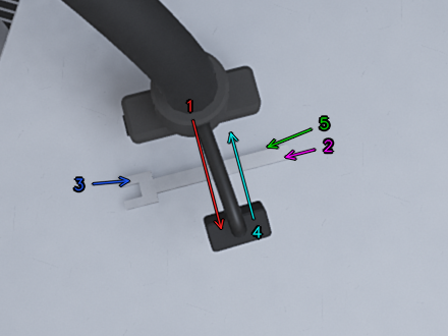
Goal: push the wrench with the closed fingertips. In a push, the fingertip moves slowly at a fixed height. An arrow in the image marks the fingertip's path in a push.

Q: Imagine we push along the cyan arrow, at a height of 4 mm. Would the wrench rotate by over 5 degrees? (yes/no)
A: yes
